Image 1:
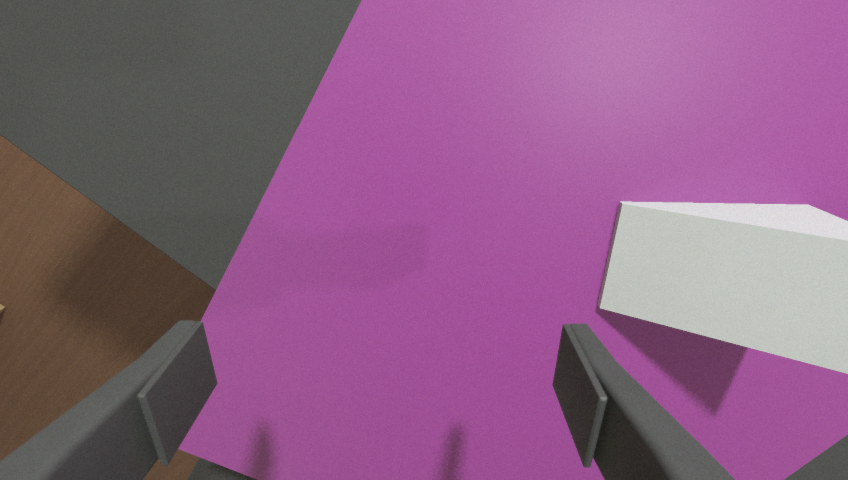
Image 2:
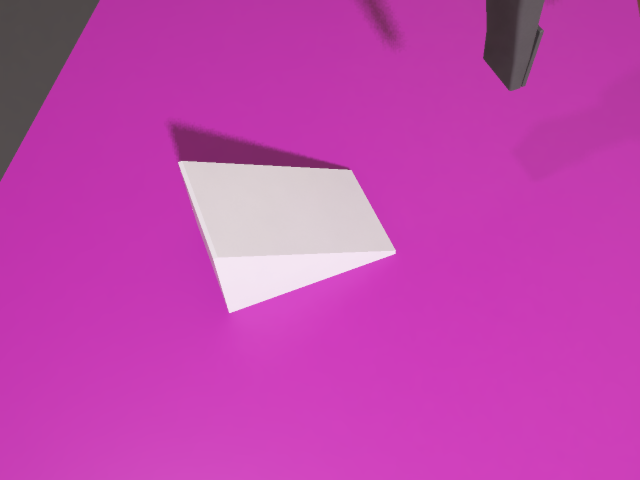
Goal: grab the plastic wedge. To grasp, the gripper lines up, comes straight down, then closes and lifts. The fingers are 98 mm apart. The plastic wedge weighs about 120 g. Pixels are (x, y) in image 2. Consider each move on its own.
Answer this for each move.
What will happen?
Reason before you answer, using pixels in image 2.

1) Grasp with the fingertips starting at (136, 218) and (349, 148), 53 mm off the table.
Way in: clear.
Between the pads: nothing. They close 4 mm short of it.
Answer: The fingers miss it, and close on air.

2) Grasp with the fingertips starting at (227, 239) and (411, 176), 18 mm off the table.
Way in: a finger hits the plastic wedge at (196, 189).
Answer: A finger hits the plastic wedge on the way in.
